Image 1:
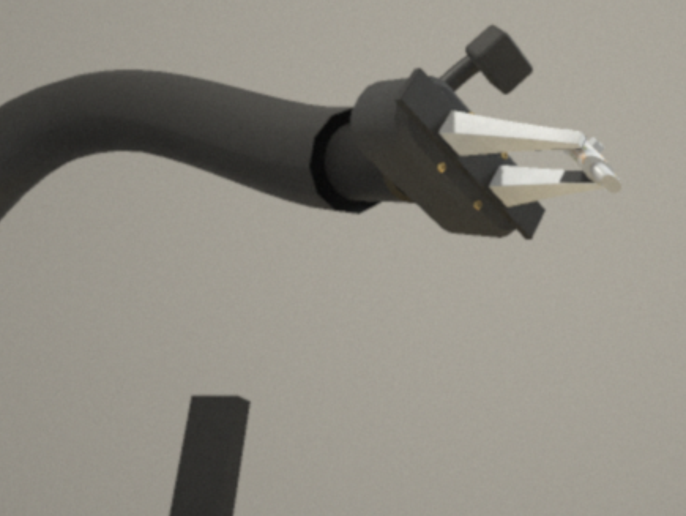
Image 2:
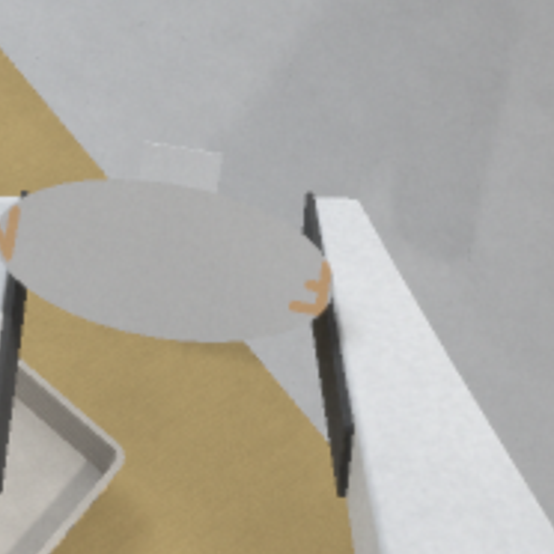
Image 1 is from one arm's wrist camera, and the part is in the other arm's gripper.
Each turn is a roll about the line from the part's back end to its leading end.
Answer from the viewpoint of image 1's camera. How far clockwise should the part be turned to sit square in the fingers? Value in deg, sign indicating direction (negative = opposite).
+9
